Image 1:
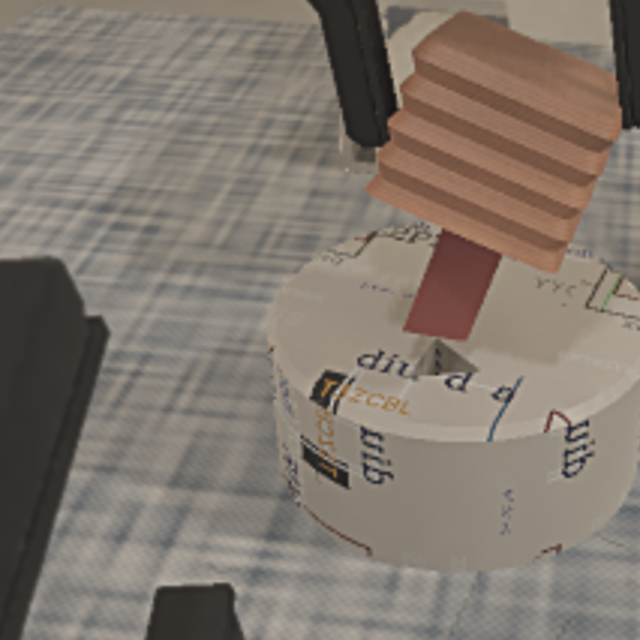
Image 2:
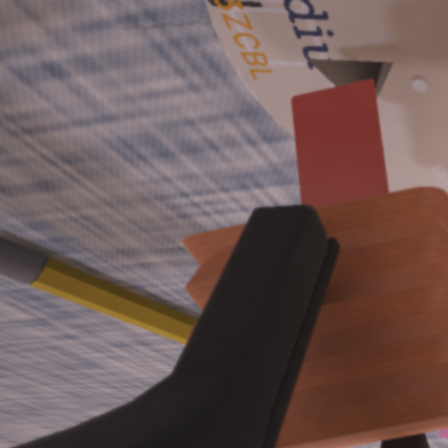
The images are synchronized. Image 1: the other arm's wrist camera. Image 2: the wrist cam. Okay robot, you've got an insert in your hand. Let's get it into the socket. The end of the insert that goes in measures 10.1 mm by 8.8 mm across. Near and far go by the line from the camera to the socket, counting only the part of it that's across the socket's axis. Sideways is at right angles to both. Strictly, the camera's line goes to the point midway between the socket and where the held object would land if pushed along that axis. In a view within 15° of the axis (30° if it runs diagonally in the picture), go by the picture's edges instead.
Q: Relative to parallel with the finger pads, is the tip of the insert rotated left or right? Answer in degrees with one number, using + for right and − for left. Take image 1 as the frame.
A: -29
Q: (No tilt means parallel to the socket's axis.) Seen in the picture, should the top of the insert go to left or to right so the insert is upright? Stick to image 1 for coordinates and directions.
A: left
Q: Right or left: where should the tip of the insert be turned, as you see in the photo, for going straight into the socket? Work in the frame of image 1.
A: right
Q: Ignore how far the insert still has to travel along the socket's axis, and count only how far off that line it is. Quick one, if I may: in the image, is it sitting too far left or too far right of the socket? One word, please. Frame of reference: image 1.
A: left
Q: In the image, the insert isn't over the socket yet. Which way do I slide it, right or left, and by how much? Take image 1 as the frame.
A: Right, 1.9 mm
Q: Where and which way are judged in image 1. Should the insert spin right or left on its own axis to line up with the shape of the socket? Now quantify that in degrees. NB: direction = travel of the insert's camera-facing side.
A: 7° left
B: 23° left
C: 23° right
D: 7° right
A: A
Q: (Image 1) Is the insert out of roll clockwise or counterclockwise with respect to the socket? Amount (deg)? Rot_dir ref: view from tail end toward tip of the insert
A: Counterclockwise, 7°
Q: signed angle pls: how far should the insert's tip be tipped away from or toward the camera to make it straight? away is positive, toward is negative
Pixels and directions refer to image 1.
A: +6°
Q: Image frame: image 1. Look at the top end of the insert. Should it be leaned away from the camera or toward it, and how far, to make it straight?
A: Toward the camera, 6 degrees
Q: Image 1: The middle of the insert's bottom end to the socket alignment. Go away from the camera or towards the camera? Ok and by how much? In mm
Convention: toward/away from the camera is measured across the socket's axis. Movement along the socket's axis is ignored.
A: Towards, 0.7 mm
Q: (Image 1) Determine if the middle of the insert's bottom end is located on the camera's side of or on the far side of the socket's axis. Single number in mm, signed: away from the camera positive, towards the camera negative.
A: +0.7
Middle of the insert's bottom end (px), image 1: [429, 326]
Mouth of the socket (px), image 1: [442, 361]
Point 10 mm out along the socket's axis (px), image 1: [442, 304]
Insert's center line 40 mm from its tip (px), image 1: [533, 65]
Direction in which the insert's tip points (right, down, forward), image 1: [-0.35, 0.81, 0.47]
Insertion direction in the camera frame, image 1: [-0.03, 0.80, 0.61]
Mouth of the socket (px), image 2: [356, 81]
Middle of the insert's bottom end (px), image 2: [342, 100]
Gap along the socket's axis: 5.8 mm
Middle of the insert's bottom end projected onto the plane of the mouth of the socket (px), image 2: [351, 67]
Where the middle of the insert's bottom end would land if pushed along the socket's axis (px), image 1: [429, 358]
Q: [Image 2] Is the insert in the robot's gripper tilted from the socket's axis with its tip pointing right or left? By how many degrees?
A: Left, 19°
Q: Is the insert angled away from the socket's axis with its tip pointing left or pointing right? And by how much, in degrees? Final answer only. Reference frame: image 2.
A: Left, 19°
